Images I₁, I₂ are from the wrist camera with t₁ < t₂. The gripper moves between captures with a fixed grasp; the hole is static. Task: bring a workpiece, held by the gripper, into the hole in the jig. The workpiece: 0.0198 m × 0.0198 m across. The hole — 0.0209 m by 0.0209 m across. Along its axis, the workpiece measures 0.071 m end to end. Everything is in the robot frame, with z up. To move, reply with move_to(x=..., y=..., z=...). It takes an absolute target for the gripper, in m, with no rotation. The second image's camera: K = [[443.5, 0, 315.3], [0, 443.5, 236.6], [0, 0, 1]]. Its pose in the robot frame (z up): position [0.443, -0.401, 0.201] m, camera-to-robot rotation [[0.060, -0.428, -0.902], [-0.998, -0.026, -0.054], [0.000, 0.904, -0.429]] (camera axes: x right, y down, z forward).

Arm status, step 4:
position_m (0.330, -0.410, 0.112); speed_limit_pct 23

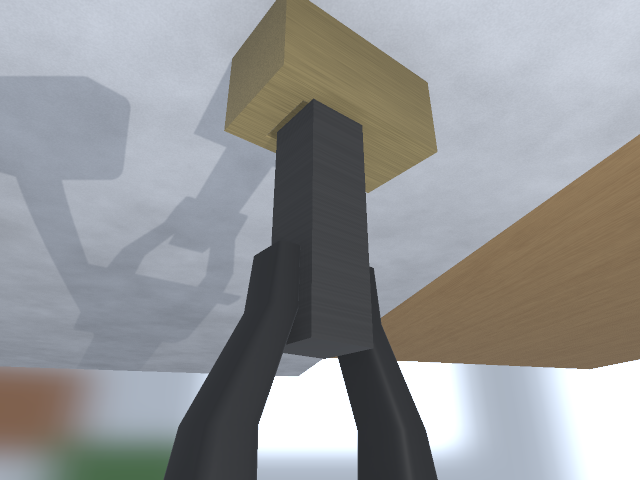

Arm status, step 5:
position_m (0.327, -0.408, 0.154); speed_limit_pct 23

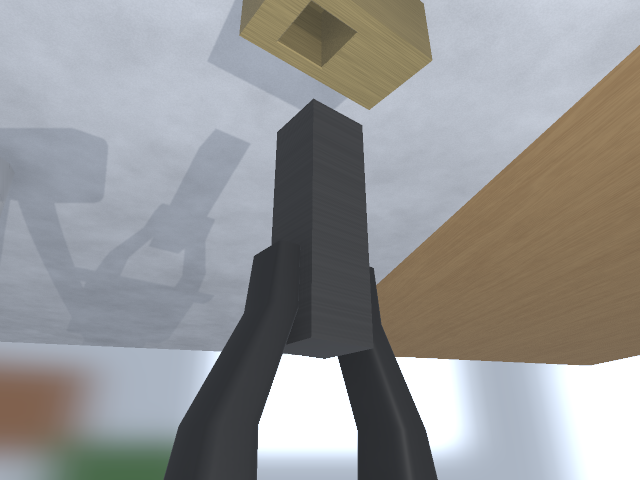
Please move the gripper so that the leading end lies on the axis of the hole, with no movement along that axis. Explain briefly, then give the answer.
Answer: Now at (0.327, -0.408, 0.154)
Move by (-0.001, 0.001, 0.000)
x: 0.327 - 0.001 = 0.326
y: -0.408 + 0.001 = -0.407
z: 0.154 + 0.000 = 0.154
Answer: move_to(x=0.326, y=-0.407, z=0.154)

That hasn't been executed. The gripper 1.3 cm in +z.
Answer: move_to(x=0.327, y=-0.408, z=0.167)
